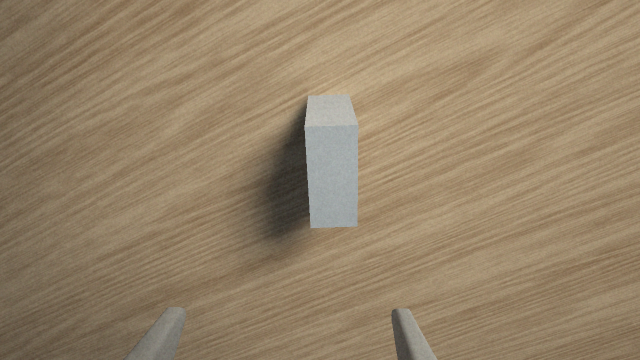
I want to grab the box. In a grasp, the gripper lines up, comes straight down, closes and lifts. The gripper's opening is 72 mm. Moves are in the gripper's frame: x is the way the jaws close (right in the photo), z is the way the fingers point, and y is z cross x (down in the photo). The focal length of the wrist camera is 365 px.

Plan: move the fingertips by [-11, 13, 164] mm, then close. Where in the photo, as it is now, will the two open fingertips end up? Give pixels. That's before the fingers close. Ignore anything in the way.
[244, 161] and [337, 162]

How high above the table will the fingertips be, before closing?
50 mm

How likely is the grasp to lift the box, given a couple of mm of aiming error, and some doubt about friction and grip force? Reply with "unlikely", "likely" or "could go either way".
unlikely

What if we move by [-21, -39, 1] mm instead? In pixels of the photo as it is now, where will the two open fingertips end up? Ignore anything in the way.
[98, 214] and [335, 216]

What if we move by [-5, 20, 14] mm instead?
[191, 322] and [368, 323]
